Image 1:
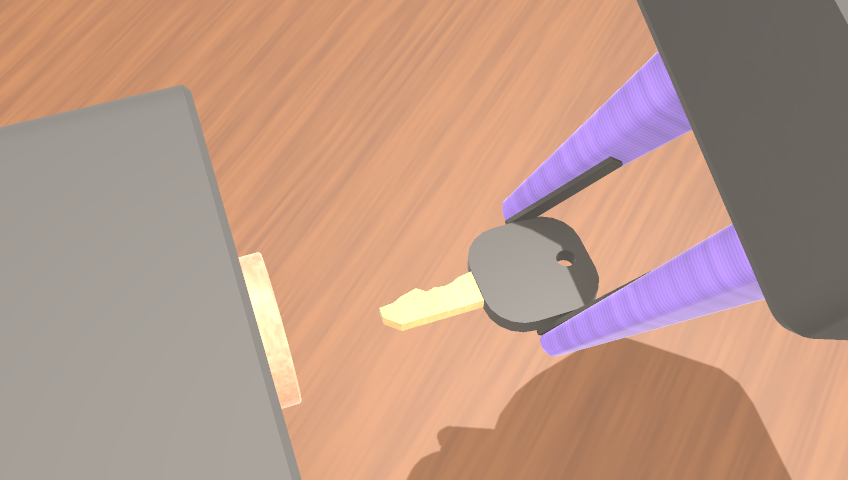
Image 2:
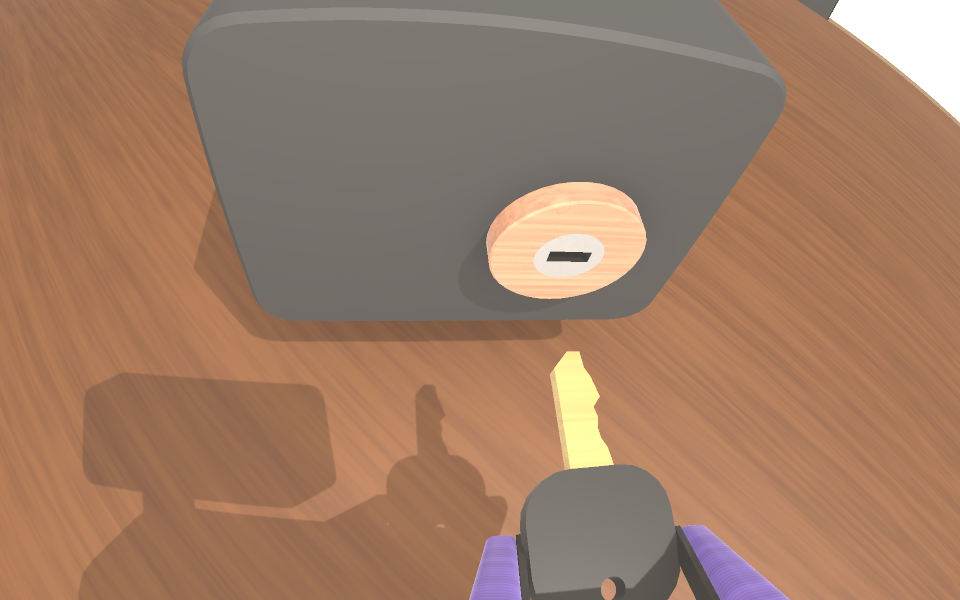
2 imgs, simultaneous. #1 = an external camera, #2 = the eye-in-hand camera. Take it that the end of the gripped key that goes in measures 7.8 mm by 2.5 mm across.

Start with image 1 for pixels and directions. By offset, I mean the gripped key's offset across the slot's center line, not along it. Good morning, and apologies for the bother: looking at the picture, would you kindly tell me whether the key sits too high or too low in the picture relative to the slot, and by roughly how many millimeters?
Too low, by 3.4 mm
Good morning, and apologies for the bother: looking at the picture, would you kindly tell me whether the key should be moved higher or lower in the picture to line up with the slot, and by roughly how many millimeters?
Higher, by 3.4 mm
